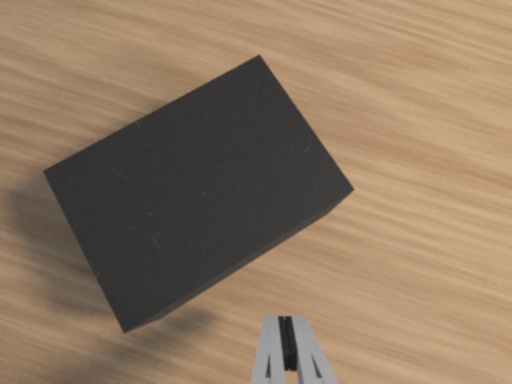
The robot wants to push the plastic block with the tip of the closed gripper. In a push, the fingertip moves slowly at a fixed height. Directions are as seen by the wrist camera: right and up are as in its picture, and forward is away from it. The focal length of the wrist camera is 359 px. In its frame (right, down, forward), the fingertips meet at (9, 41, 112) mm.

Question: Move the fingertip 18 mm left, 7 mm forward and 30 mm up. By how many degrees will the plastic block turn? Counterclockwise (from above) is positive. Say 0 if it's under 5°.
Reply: 0
